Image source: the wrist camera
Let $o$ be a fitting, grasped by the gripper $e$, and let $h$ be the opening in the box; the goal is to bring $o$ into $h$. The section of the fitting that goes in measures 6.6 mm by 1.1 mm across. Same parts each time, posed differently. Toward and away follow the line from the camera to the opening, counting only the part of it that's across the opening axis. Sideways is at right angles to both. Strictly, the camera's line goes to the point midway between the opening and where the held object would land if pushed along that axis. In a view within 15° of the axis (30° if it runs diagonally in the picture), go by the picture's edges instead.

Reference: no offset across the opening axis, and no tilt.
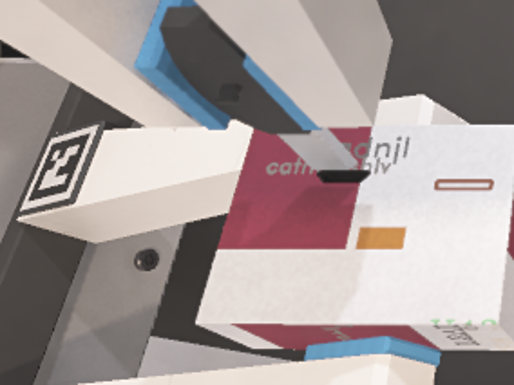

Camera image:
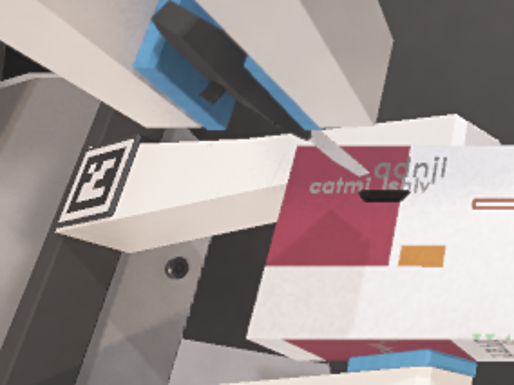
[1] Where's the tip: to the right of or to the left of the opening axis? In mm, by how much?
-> 2 mm left
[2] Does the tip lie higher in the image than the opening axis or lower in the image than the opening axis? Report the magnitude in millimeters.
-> 1 mm higher
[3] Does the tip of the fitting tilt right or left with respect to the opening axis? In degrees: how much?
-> 5 degrees right

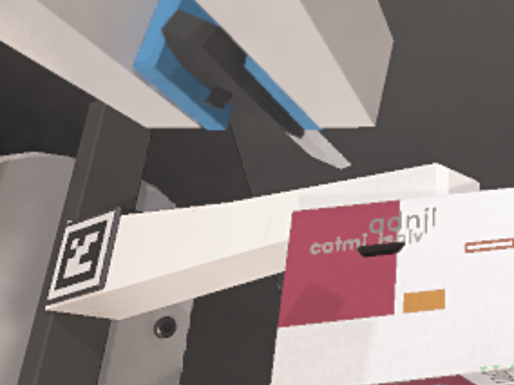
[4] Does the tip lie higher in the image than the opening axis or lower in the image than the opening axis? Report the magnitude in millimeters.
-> 6 mm higher
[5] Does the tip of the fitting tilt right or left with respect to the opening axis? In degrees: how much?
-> 1 degree left

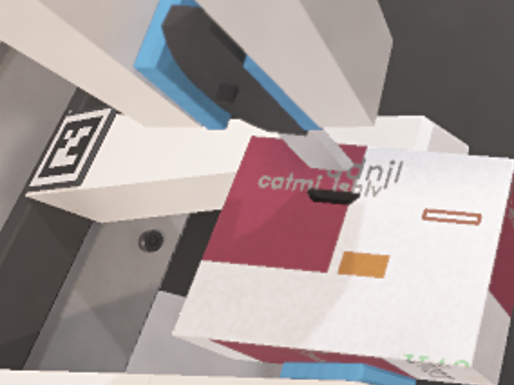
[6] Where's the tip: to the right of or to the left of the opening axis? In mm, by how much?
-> 2 mm right
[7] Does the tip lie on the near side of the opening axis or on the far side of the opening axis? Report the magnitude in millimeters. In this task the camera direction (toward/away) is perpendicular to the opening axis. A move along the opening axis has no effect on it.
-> 1 mm to the far side
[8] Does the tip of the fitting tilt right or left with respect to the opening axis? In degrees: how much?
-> 0 degrees

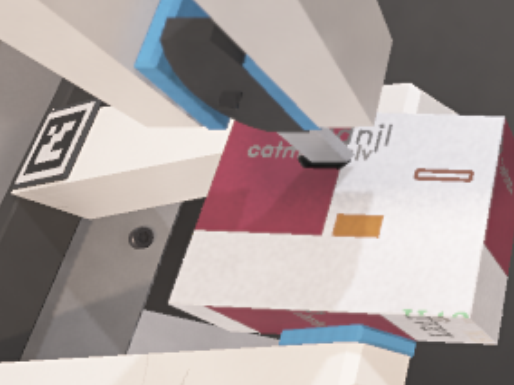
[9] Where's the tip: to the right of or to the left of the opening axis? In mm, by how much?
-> 1 mm right
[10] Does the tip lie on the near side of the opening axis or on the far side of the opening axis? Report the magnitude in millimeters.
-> 1 mm to the near side

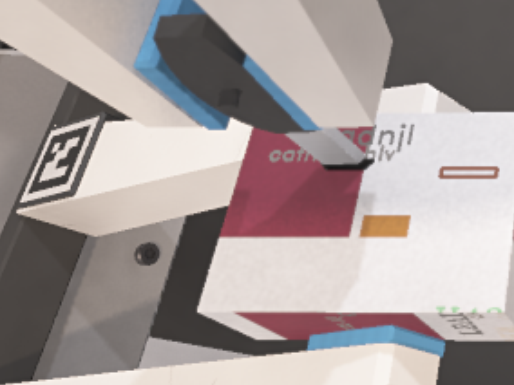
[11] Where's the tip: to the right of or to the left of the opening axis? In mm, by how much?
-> 0 mm
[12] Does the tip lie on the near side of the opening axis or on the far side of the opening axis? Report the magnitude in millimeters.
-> 0 mm
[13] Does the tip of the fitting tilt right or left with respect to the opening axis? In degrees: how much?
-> 4 degrees right

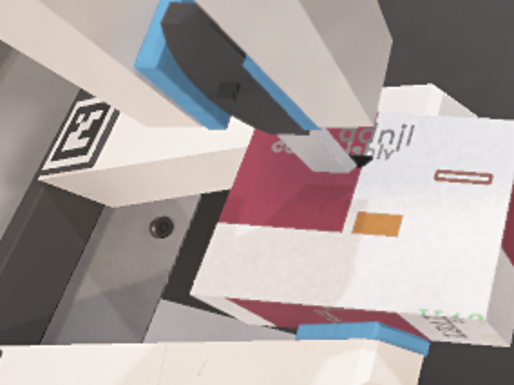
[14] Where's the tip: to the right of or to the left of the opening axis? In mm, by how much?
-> 2 mm left
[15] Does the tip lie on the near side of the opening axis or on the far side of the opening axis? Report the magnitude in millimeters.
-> 2 mm to the near side
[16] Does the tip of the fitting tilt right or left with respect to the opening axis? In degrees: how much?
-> 0 degrees

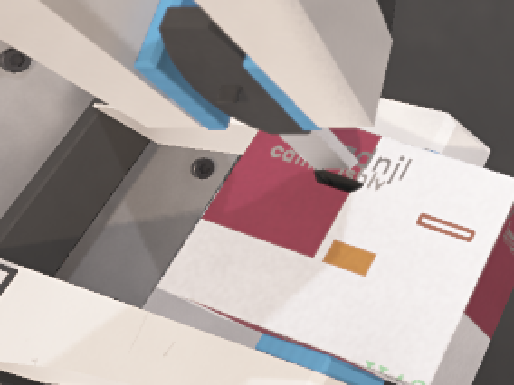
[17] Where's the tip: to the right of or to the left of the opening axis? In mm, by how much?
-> 1 mm right
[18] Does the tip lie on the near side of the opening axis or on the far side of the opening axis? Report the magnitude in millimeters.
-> 1 mm to the far side
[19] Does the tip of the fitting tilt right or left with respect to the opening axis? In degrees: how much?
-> 0 degrees
